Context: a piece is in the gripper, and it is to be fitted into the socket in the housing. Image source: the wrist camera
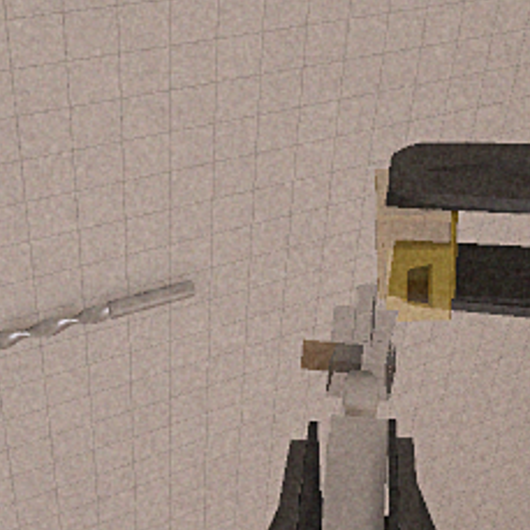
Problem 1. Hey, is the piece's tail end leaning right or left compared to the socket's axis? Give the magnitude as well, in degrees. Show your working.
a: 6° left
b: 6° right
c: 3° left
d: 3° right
Tip at [365, 296]
30 mm back along its center line: [356, 433]
If it were straight, that would be at [365, 412]
The difference has a component of 9.9 px left
At about 5.63 px/mm, that's 9.9 / 5.63 = 1.8 mm
Its tail end leans asin(1.8 / 30) = 3° that way, so its tip points right
=> c

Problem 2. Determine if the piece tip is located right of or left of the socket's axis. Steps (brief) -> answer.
Tip at [365, 296], socket at [418, 286]
Gap along the axis ≈ 8.2 mm
Pushed straight in, it lands at [365, 268]
Its miss has a component of 52.1 px left
Scale that way ≈ 4.88 px/mm
Offset = 52.1 / 4.88 = 10.7 mm
=> left

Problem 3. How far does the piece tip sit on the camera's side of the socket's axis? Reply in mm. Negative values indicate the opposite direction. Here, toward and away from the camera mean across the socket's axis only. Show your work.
Tip at [365, 296], socket at [418, 286]
Gap along the axis ≈ 8.2 mm
Pushed straight in, it lands at [365, 268]
Its miss has a component of 18.9 px closer to the camera
Scale that way ≈ 3.65 px/mm
Offset = 18.9 / 3.65 = 5.2 mm
=> 5.2

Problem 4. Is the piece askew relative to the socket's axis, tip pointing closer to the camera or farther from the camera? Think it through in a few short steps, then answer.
If it were straight, the piece would be seen about 43° from end-on
It's seen about 55° from end-on
Its tail end leans 55 - 43 = 12° farther from the camera, so its tip points closer to the camera
=> closer
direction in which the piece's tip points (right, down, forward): [0.03, -0.79, 0.61]
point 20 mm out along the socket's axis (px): [422, 356]
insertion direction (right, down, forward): [-0.03, -0.63, 0.77]
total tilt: 13°
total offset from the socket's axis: 11.9 mm
